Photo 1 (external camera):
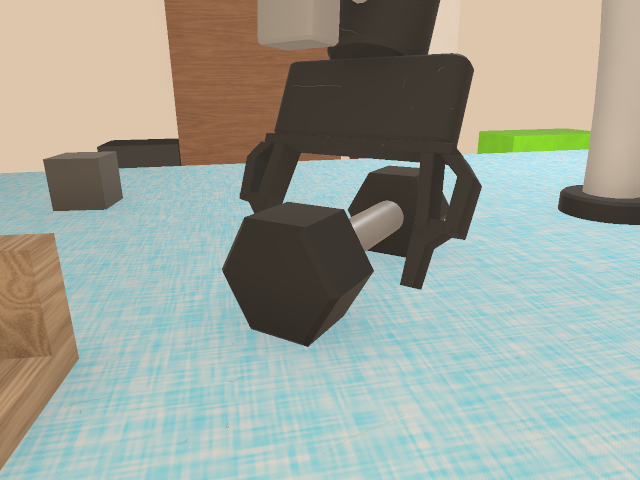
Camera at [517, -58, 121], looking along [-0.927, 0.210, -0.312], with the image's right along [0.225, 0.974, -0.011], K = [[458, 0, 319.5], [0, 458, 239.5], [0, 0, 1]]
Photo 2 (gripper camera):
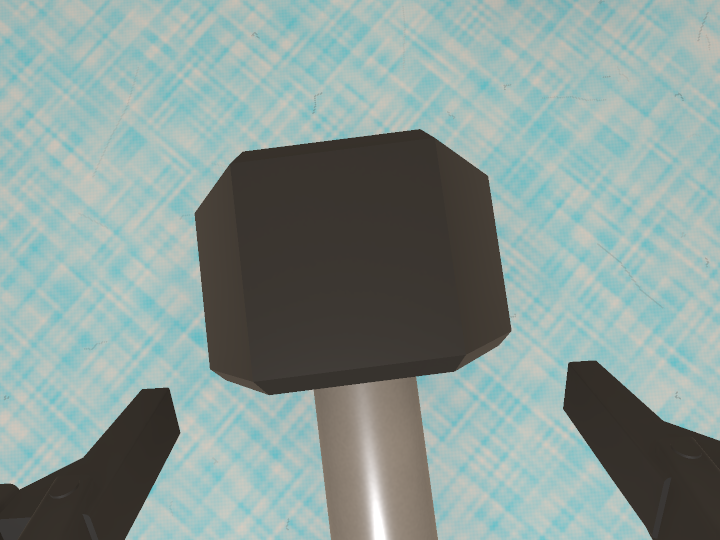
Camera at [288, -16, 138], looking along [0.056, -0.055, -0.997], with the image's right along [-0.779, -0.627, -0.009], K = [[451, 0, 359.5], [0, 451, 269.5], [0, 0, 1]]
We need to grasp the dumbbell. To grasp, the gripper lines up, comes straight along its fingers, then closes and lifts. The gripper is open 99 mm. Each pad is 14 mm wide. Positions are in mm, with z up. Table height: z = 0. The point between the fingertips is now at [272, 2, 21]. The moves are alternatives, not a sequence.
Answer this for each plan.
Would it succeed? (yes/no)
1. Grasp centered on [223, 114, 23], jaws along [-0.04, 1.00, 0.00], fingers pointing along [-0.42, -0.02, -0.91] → no
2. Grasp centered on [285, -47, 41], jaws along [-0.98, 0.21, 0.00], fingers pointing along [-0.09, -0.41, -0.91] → no
